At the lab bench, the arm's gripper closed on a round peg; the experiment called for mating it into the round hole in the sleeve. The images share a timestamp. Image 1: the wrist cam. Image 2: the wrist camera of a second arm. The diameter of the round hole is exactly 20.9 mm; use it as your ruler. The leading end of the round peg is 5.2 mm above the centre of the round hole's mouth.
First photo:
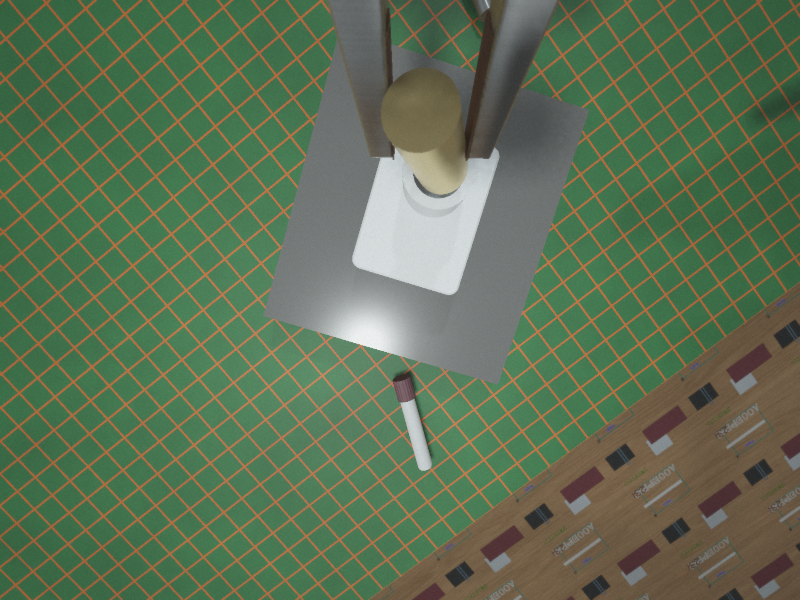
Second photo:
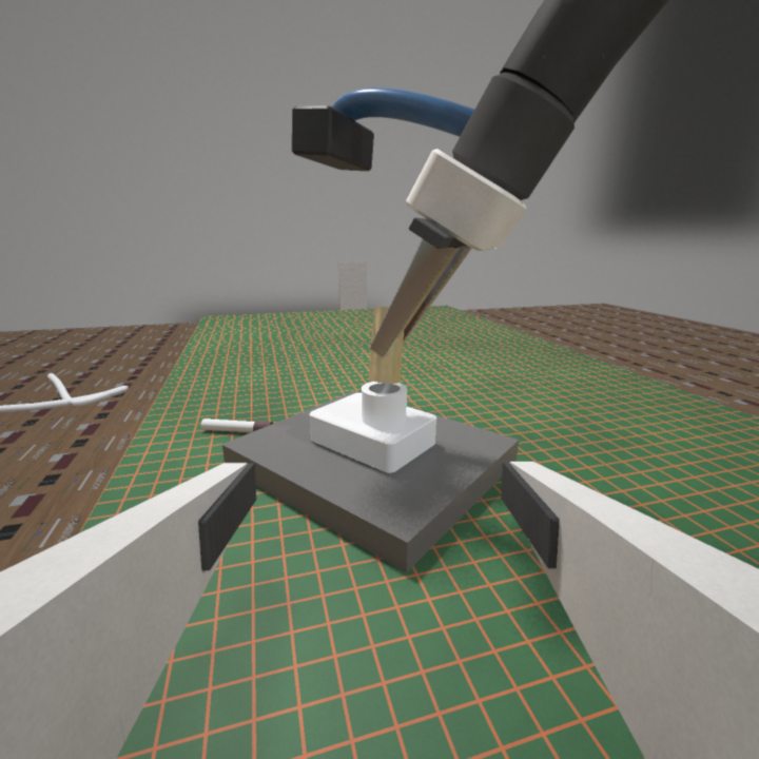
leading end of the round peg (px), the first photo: (442, 168)
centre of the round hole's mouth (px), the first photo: (438, 172)
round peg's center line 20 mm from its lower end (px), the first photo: (435, 149)
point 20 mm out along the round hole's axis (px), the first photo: (444, 154)
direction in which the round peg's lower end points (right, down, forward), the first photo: [0.20, -0.09, 0.98]
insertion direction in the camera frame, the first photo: [-0.02, -0.09, 1.00]
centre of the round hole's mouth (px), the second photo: (384, 388)
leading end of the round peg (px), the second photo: (384, 381)
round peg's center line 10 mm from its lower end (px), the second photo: (385, 365)
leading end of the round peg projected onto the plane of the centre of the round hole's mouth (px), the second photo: (383, 388)
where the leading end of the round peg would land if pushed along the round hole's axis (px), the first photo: (440, 172)
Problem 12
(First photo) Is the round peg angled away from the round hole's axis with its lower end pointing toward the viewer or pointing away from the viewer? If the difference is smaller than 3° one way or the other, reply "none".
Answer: away
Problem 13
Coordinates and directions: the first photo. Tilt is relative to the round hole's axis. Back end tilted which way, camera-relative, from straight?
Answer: Toward the camera.
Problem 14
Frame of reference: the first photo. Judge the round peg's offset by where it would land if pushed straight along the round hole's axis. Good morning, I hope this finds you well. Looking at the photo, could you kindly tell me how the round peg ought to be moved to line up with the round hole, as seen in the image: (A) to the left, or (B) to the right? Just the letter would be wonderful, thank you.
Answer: A
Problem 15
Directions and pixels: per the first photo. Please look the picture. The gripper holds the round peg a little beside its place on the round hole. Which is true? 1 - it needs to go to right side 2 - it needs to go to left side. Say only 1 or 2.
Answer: 2
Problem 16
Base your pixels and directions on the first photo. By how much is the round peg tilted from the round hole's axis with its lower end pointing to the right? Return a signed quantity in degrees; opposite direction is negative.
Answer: 12
